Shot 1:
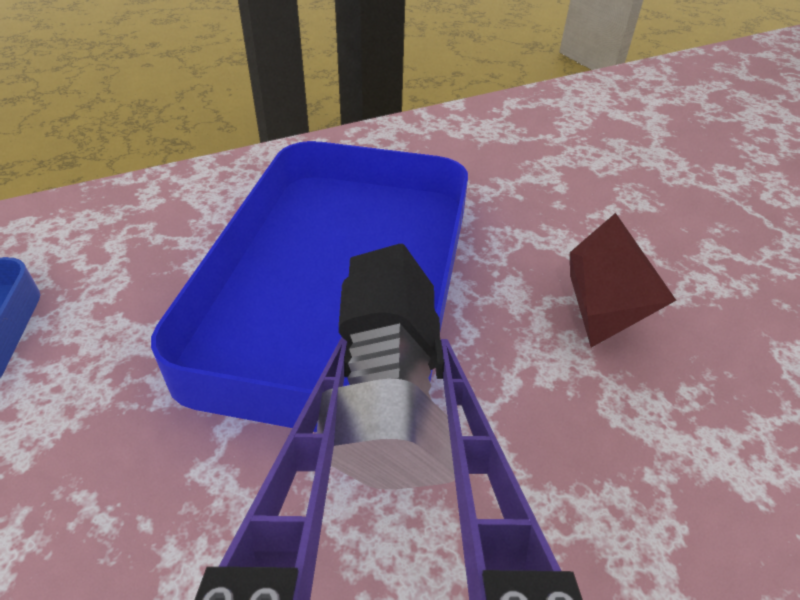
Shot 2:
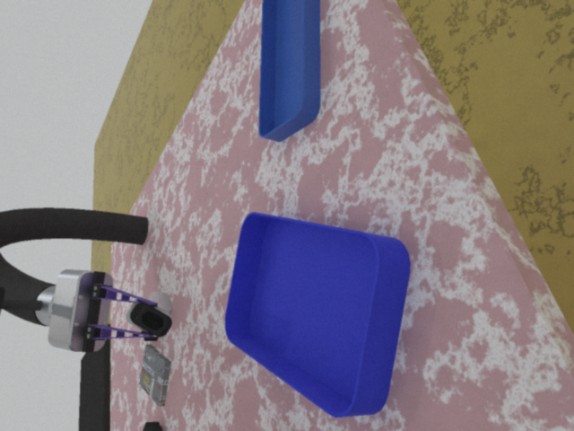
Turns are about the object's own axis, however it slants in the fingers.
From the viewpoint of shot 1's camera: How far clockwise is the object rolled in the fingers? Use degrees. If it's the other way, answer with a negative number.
-26

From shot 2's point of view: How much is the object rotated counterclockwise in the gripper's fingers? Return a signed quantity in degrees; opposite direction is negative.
-26

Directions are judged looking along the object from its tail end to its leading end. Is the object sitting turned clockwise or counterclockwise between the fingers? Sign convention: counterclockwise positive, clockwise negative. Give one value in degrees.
+26

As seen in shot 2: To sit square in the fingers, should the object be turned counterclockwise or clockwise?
Counterclockwise
